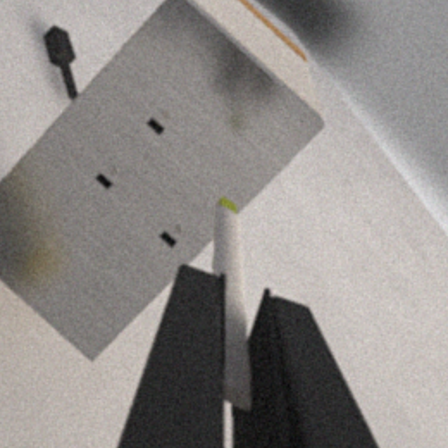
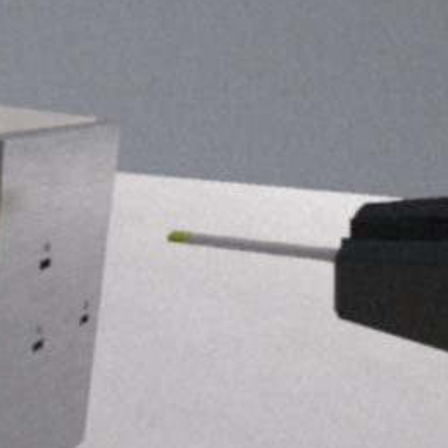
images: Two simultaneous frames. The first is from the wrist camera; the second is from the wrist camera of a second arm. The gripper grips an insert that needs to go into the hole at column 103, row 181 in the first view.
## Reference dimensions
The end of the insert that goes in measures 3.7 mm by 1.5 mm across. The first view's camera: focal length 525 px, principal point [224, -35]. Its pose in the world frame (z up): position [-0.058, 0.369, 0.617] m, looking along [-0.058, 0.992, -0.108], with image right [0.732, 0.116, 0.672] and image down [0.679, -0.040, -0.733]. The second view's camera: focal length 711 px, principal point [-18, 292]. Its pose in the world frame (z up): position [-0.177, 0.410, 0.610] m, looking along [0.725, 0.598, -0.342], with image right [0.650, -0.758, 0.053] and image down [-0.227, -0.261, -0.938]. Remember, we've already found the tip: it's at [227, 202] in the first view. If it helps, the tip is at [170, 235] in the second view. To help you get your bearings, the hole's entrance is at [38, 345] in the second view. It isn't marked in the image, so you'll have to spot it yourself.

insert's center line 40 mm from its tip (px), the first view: [229, 345]
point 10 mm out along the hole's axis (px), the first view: [91, 202]
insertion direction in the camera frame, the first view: [0.06, -0.09, 0.99]
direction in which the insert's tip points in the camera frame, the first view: [0.00, -0.03, 1.00]
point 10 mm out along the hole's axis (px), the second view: [75, 358]
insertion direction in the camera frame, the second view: [-0.80, -0.24, 0.54]
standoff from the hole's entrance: 20.4 mm
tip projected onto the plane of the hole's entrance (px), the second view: [90, 219]
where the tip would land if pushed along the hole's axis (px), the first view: [231, 158]
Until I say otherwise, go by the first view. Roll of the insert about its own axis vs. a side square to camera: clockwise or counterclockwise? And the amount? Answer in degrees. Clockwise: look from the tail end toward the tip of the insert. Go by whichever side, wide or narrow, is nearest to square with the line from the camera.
Can't tell exactly from this view: probably between 39° clockwise and 10° clockwise. A closer look or another angle would help.
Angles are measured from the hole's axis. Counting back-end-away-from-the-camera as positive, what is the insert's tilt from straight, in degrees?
-5 degrees
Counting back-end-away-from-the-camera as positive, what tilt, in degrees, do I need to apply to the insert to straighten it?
5 degrees
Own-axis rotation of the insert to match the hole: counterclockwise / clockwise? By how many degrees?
Can't tell exactly from this view: somewhere between 19° clockwise and 10° counterclockwise. A closer look or another angle would help.
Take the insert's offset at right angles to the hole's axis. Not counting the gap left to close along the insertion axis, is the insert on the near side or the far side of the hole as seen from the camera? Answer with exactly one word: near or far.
near
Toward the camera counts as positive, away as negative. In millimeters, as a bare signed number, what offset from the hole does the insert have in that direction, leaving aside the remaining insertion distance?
17.4
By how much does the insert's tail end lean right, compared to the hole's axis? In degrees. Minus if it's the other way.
2
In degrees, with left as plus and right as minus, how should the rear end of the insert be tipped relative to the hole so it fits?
+2°
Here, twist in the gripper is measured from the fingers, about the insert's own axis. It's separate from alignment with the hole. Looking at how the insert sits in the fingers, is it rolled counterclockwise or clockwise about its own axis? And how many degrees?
Unclear from this view: somewhere between 25° clockwise and 5° counterclockwise. I'd look again from closer, or from another side.
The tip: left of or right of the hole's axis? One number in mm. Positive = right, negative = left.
28.5
